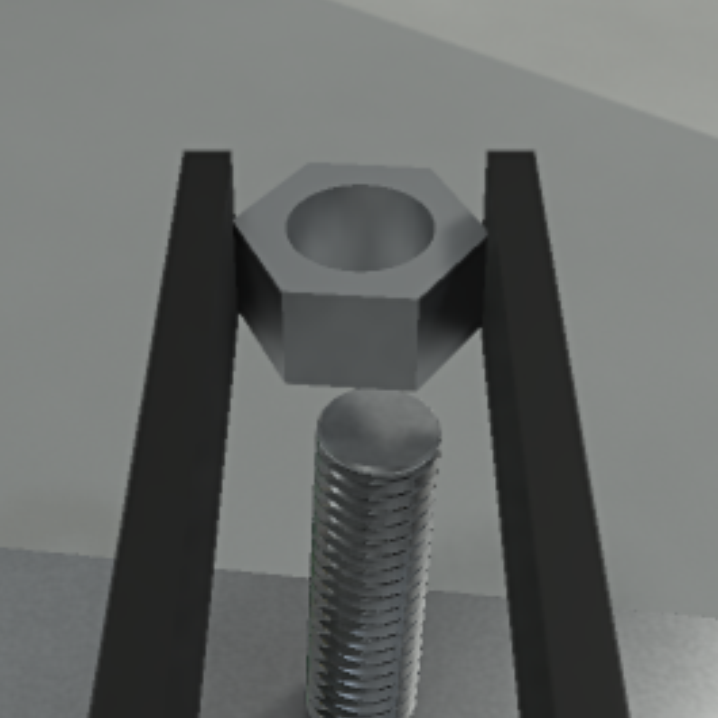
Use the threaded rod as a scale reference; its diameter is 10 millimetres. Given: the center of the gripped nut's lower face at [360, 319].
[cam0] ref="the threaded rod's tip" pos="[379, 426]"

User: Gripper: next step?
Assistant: Tilt the gripped nut's top 3° right, pivoting on its bottom. Move the gripped nut 1.9 mm right and 1.7 mm toward the camera. Then push it straight on.
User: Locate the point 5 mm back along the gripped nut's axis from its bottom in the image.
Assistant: [360, 265]
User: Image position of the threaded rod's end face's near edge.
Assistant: [376, 470]
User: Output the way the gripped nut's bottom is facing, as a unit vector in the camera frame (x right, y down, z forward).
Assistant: [0.00, 0.83, 0.56]
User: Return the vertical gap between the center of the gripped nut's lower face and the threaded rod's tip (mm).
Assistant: 9.0 mm
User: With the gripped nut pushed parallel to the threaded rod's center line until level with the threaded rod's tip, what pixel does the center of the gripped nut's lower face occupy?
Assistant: [355, 409]
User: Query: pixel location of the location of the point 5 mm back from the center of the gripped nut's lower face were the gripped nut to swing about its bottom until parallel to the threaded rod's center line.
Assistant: [363, 265]
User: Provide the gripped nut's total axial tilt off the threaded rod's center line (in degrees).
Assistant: 3°
